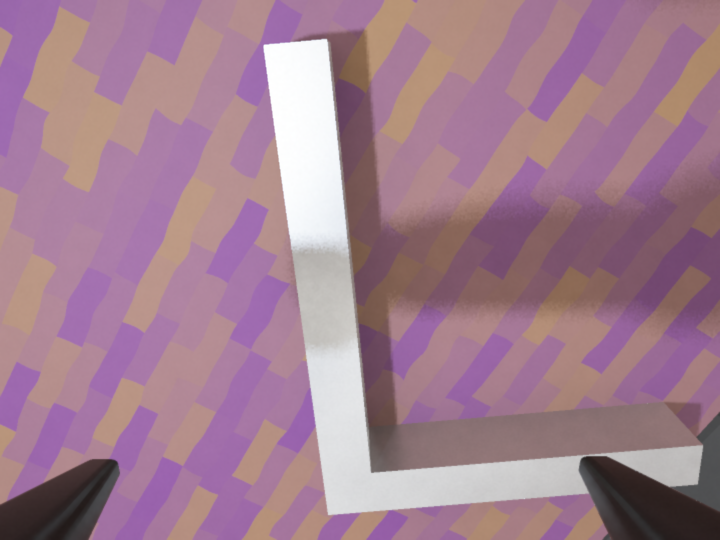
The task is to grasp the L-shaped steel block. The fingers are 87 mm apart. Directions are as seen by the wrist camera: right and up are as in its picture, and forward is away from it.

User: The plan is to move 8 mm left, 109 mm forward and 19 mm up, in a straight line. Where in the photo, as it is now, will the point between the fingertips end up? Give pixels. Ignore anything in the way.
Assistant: (335, 316)

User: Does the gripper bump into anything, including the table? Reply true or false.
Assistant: true
